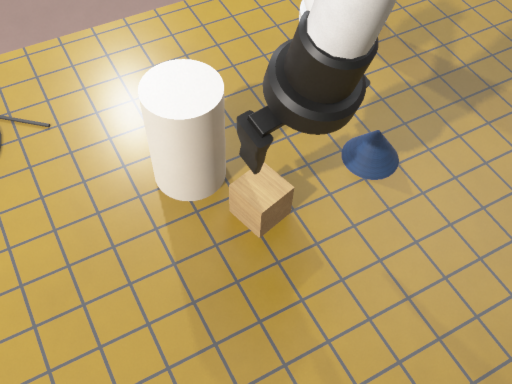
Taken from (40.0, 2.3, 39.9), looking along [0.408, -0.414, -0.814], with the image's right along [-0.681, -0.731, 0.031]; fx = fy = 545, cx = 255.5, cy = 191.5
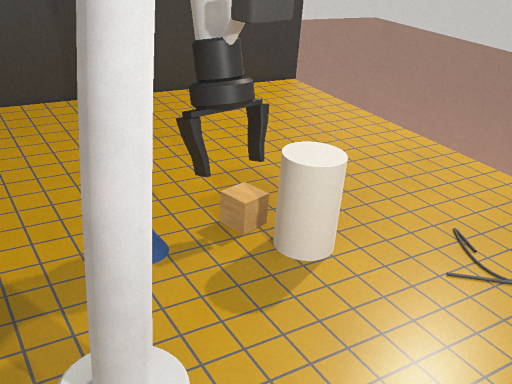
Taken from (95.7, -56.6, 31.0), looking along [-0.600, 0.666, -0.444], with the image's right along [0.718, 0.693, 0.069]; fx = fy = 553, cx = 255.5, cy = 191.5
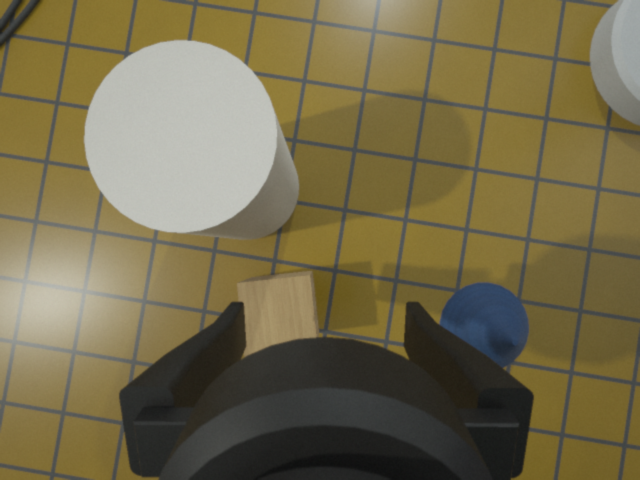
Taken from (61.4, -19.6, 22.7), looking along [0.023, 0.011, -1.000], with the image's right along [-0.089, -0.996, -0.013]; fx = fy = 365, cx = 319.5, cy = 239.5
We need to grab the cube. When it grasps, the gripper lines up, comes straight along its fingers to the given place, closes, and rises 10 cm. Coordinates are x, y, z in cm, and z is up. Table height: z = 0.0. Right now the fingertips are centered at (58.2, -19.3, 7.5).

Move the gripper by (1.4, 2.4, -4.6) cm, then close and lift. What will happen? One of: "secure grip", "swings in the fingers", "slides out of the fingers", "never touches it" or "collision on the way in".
secure grip
